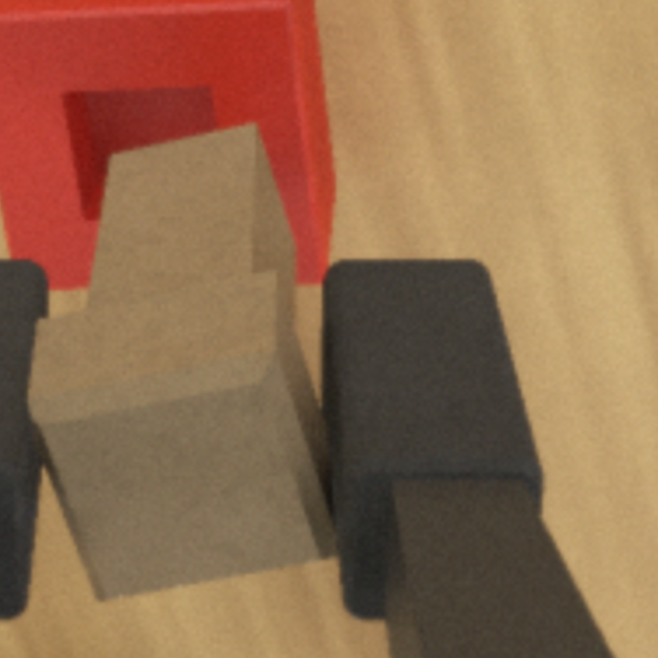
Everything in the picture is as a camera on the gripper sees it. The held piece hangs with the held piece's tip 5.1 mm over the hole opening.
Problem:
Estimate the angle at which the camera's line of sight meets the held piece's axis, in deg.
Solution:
34 degrees
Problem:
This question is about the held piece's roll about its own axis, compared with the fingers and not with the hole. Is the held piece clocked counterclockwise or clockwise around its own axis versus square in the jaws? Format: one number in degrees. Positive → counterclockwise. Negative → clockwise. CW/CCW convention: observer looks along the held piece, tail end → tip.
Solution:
16
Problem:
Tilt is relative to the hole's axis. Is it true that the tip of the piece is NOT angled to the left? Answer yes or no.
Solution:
no
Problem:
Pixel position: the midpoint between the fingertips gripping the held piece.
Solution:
[185, 328]
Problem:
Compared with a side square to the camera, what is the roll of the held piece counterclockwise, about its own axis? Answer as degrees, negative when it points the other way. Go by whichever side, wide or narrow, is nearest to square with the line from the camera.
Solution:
20
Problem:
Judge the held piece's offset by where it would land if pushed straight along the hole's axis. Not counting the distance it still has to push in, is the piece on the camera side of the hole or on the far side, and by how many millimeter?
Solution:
On the camera side, 1 mm.
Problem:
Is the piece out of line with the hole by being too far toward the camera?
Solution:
Yes
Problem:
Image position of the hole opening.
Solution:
[146, 155]
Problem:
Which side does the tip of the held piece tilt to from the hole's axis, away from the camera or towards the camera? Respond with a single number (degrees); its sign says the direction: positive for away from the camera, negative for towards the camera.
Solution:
2
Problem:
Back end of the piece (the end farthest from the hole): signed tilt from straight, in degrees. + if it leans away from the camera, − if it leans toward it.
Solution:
-2°
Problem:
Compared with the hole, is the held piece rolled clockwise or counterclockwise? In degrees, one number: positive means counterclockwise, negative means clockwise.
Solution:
9
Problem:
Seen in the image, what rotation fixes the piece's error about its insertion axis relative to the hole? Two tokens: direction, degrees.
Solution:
clockwise 9
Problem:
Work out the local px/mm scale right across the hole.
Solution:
14.4
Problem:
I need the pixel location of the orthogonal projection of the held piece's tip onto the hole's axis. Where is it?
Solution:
[133, 197]
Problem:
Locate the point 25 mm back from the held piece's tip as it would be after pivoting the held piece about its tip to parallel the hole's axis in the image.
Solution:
[142, 477]
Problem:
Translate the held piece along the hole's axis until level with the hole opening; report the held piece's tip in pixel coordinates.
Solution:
[213, 158]
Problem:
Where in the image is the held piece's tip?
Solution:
[204, 201]
